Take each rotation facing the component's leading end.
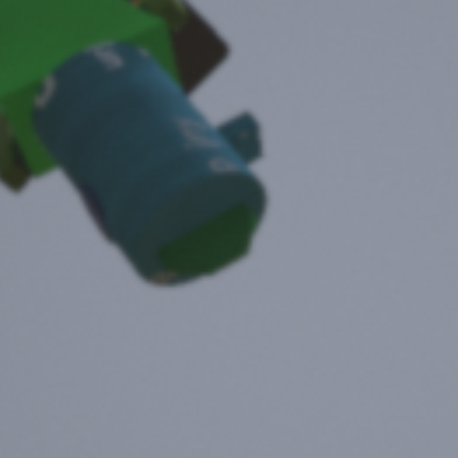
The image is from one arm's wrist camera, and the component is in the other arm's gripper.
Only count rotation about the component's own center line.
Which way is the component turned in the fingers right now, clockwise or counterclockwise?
clockwise
